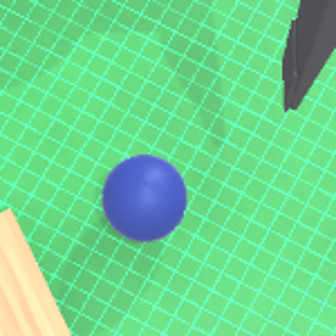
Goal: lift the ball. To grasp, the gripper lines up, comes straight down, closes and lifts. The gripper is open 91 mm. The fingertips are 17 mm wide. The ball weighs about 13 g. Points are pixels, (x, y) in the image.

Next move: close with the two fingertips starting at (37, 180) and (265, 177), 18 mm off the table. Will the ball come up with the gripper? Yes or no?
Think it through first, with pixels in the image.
Way in: clear.
The fingers overlap it by 16 mm from their tips.
Width at the pads: 33 mm
Once gripped, the pads press on it about 10° from head-on.
Weight: about 13 g
Center of mass: (144, 198), 8 mm horizontally from the middle of where it's gripped
The pads can hold that.
Answer: Yes
